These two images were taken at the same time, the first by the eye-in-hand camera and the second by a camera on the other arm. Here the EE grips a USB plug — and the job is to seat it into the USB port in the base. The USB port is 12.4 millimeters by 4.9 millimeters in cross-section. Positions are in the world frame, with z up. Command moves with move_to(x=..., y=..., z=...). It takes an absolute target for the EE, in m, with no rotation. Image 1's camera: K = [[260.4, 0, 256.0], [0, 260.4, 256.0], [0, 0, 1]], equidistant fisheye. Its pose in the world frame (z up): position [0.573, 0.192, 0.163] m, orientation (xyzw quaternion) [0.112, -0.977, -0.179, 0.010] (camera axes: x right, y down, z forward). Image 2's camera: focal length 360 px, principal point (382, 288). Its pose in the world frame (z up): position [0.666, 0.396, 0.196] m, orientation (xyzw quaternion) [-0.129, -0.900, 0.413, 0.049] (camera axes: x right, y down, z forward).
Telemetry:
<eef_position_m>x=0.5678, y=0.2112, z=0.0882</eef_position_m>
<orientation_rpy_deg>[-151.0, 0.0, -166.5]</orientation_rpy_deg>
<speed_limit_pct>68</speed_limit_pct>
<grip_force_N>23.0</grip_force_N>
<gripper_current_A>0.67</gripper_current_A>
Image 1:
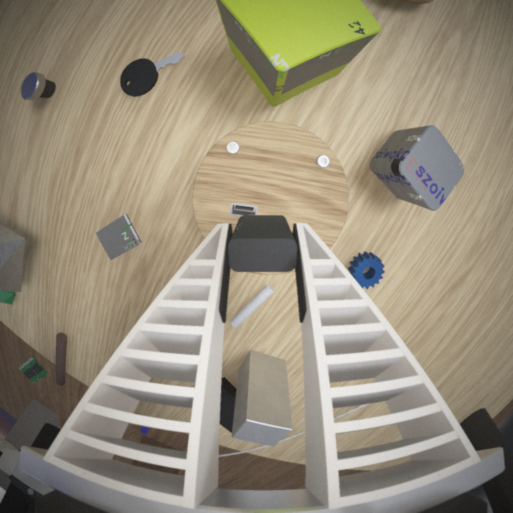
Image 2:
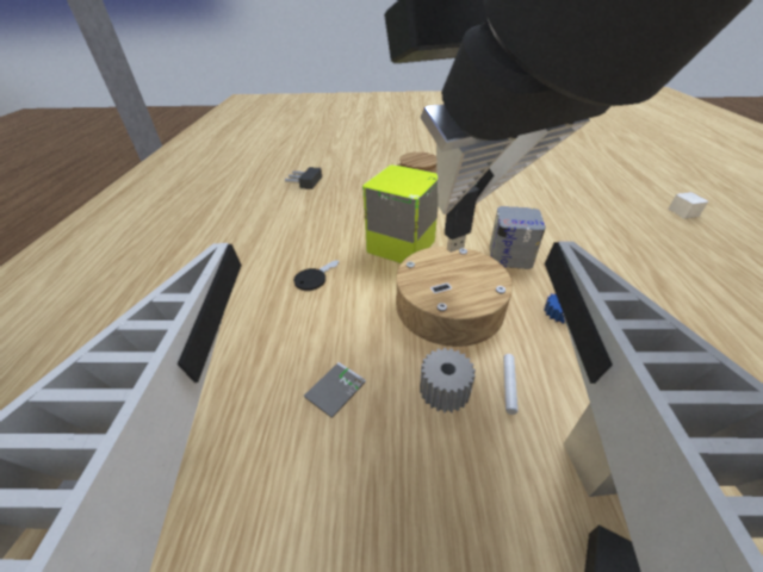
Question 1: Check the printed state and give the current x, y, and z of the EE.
x=0.5678, y=0.2112, z=0.0882
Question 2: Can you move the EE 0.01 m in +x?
move_to(x=0.5778, y=0.2112, z=0.0882)
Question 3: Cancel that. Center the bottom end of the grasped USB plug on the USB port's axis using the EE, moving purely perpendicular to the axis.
move_to(x=0.5769, y=0.2149, z=0.0882)
